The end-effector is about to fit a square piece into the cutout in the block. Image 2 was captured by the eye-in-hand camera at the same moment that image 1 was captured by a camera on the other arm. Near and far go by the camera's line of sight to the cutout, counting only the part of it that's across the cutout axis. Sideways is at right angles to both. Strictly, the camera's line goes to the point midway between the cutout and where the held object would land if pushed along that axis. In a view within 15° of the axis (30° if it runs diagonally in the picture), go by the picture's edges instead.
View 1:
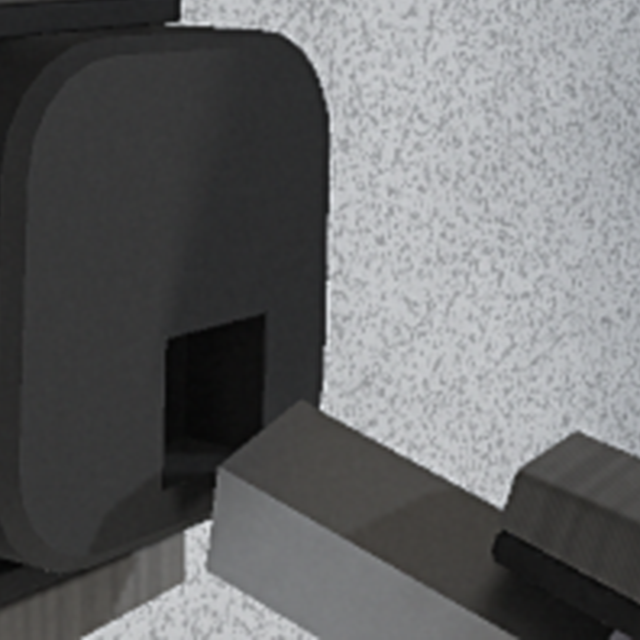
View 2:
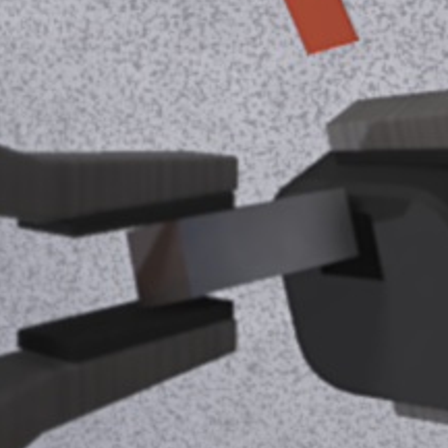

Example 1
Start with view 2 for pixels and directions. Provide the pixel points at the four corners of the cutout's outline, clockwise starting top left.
(307, 208), (370, 213), (383, 280), (321, 274)
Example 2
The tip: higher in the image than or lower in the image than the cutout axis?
higher
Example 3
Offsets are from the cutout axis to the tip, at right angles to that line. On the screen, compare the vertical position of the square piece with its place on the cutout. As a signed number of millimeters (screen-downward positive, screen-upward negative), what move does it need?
+3.4 mm
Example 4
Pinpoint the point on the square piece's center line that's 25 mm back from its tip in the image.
(171, 260)
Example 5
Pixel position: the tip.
(326, 227)
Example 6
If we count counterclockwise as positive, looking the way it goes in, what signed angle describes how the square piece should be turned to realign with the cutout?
-17°
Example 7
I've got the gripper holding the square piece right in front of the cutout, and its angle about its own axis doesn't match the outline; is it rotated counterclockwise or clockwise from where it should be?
It's rotated 17° counterclockwise from where it should be.
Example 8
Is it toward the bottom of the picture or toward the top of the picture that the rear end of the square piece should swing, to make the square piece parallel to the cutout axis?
down
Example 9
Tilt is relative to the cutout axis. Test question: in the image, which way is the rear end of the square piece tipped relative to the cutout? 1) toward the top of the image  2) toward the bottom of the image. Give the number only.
1
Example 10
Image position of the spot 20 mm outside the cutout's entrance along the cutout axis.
(255, 327)
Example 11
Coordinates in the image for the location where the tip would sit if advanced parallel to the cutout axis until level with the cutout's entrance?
(343, 212)
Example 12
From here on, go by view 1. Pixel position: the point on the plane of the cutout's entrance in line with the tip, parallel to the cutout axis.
(207, 472)
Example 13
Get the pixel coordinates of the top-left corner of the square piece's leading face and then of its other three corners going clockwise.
(218, 466), (300, 399), (285, 498), (204, 569)
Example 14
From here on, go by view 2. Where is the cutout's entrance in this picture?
(345, 244)
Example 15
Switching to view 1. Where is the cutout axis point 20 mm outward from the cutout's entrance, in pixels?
(457, 445)
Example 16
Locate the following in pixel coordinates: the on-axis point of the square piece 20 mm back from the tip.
(506, 628)
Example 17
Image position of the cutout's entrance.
(216, 398)
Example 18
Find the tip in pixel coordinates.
(253, 483)
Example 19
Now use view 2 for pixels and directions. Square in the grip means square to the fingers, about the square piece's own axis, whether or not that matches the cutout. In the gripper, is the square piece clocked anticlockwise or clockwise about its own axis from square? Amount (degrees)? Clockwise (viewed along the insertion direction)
anticlockwise, 16°
